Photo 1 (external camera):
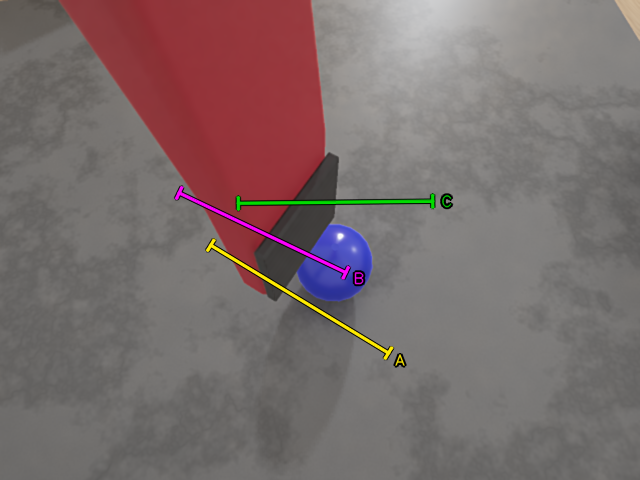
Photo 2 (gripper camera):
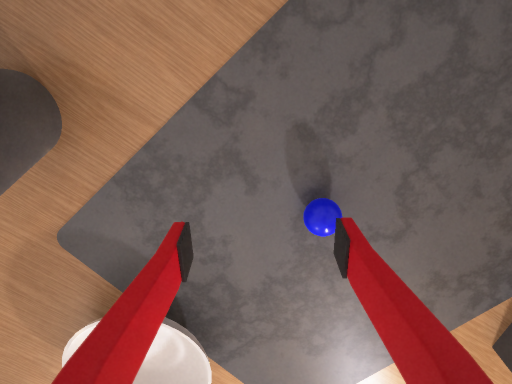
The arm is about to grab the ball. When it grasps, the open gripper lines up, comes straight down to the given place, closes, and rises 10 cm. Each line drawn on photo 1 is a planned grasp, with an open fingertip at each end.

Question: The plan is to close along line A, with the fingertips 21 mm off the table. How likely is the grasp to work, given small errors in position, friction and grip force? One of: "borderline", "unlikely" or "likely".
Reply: unlikely
